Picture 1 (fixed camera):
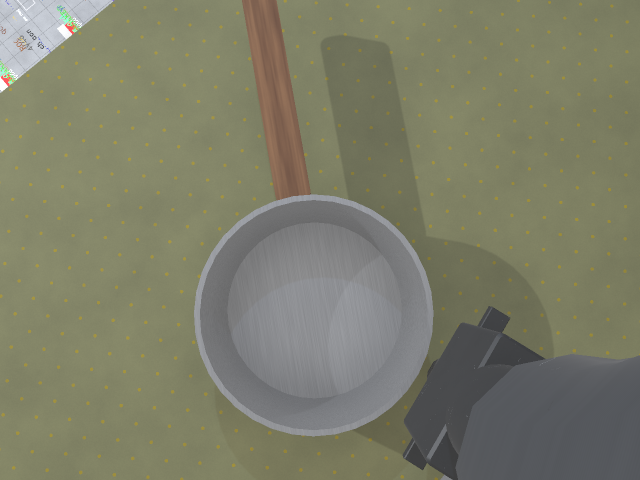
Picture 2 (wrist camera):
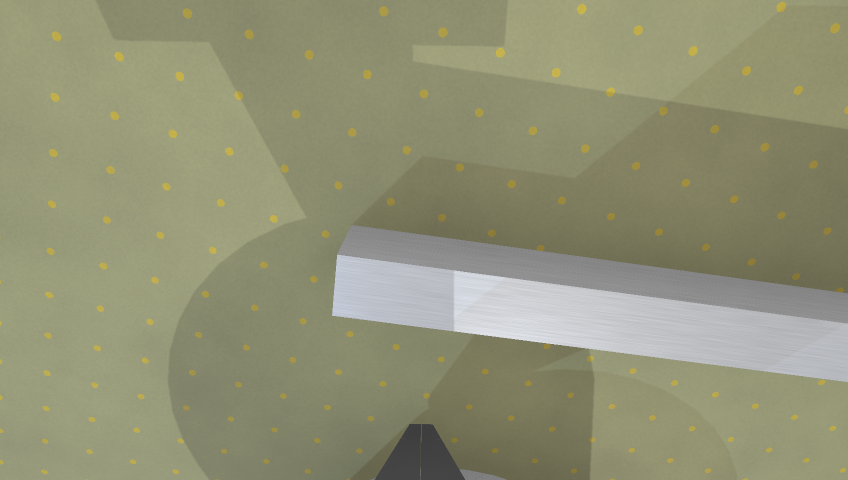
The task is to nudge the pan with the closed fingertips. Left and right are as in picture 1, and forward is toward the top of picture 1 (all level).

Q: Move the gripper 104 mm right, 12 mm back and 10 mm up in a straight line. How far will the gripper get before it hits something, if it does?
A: About 57 mm
